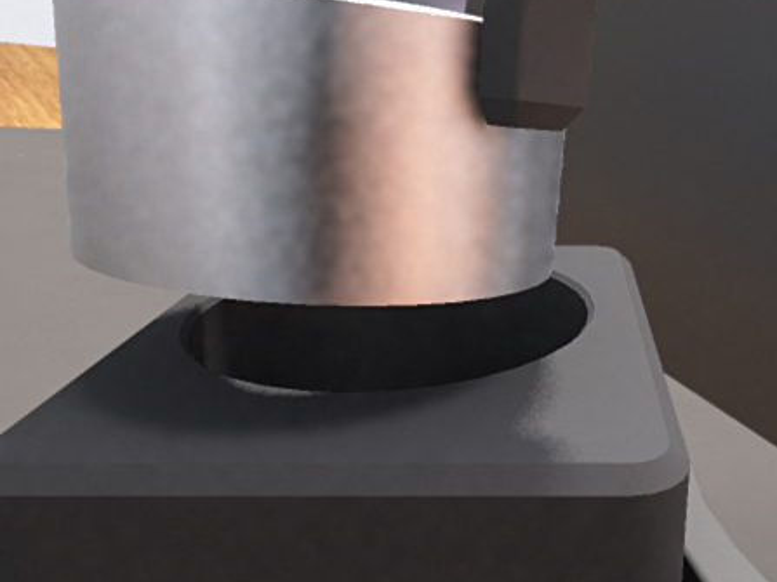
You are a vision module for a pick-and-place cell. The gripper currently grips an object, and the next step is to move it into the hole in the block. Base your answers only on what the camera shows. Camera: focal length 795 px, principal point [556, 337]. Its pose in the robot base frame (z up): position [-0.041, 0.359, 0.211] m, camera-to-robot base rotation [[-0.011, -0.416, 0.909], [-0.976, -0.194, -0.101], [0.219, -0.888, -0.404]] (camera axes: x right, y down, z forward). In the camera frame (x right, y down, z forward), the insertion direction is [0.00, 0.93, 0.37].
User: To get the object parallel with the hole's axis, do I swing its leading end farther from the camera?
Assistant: Yes

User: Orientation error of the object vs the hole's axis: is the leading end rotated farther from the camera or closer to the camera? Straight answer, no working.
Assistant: Closer

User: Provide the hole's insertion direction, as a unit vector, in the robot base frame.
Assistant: [-0.05, -0.22, -0.97]

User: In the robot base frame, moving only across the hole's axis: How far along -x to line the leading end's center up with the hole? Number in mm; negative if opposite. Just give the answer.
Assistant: -10.0

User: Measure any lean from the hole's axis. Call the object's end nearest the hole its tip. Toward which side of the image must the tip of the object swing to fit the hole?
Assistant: Right

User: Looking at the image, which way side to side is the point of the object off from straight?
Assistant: Left

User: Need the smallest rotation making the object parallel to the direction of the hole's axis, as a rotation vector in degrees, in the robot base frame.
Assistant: [-5, -6, 2]

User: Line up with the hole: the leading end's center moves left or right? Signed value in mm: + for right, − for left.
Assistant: 6.2

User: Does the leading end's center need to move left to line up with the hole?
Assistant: No

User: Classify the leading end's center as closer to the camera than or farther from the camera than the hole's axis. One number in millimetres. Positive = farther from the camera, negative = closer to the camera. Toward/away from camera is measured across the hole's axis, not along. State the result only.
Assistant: -8.8

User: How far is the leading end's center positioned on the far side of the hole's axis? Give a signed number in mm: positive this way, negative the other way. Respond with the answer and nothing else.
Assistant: -8.8

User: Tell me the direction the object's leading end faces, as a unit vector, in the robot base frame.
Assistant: [-0.16, -0.12, -0.98]
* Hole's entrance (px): [395, 305]
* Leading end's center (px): [330, 250]
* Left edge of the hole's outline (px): [189, 322]
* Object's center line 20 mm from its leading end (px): [334, 37]
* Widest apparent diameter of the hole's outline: 401 px
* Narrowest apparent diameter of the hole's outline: 133 px
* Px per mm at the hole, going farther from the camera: 2.9
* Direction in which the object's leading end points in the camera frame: [-0.09, 0.96, 0.27]
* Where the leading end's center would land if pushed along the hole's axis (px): [340, 338]
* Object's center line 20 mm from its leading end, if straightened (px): [306, 35]
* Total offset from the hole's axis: 10.8 mm
